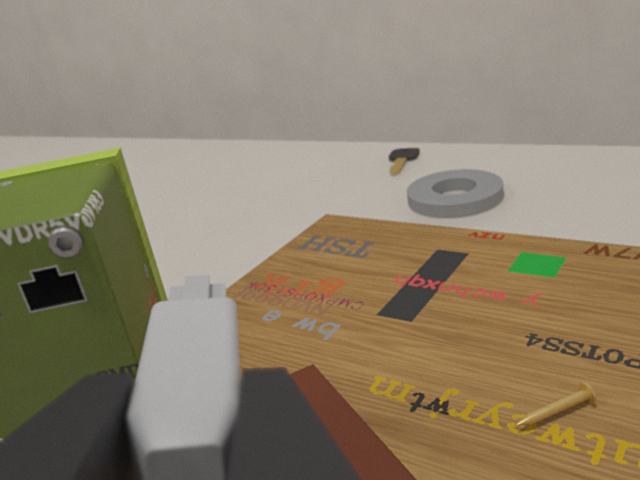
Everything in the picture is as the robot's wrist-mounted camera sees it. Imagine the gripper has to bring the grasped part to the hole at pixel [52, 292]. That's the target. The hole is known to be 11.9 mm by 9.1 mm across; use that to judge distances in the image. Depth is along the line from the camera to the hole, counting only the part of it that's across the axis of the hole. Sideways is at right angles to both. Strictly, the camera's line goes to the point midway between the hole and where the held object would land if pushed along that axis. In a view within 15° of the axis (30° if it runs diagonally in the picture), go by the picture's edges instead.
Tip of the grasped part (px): (199, 298)
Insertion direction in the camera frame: [-0.14, -0.40, 0.91]
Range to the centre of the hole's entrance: 14.9 cm
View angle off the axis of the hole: 31.0 deg
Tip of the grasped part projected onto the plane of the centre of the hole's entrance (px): (200, 287)
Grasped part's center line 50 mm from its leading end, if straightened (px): (187, 464)
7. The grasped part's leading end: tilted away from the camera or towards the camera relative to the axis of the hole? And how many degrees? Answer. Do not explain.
Away, 2.8 deg
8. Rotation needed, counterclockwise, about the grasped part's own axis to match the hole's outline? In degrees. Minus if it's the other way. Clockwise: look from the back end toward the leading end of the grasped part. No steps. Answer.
9.8
